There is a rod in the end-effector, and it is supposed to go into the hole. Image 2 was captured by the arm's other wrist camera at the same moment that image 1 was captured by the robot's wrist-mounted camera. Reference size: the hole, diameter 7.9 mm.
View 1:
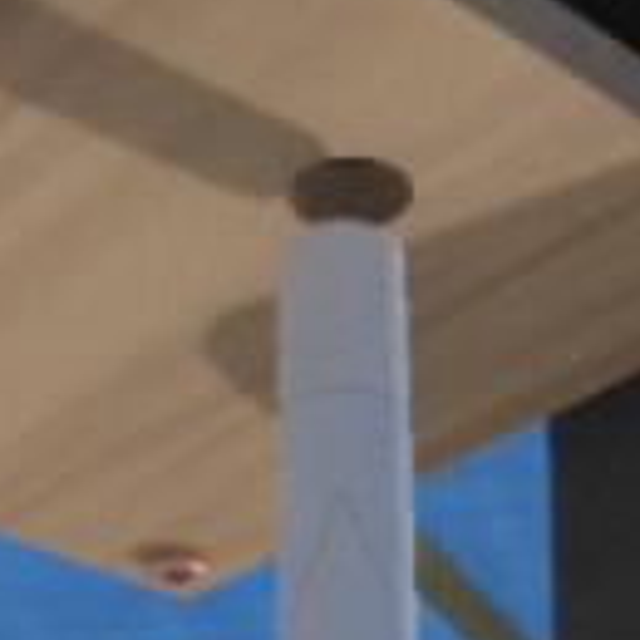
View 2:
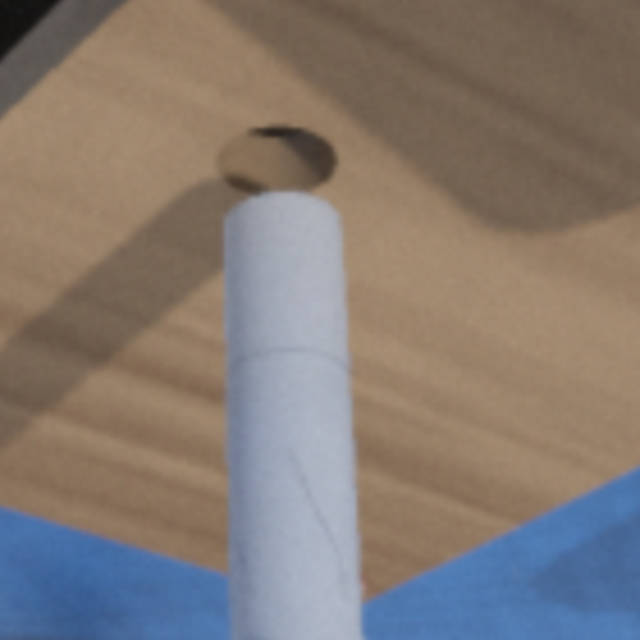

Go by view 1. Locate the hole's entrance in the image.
(349, 194)
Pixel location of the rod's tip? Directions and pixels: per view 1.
(340, 250)
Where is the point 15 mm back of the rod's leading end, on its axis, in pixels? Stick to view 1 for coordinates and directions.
(344, 471)
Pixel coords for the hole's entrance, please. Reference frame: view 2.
(276, 162)
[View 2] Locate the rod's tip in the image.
(281, 219)
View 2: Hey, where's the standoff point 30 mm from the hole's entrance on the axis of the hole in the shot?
(291, 588)
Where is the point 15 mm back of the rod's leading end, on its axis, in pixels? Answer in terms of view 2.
(289, 426)
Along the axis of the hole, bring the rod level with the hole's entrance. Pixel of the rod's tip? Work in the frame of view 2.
(279, 168)
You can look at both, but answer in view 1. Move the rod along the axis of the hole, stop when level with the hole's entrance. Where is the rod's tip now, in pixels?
(338, 196)
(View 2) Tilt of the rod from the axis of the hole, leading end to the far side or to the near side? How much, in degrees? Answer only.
near side, 1°
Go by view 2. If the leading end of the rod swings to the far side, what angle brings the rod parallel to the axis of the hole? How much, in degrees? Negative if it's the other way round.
1
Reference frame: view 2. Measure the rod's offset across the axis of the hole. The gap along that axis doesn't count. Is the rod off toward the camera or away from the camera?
away from the camera
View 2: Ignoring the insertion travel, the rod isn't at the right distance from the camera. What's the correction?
Bring it closer to the camera.
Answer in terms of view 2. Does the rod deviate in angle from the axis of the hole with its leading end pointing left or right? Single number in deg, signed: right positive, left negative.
0
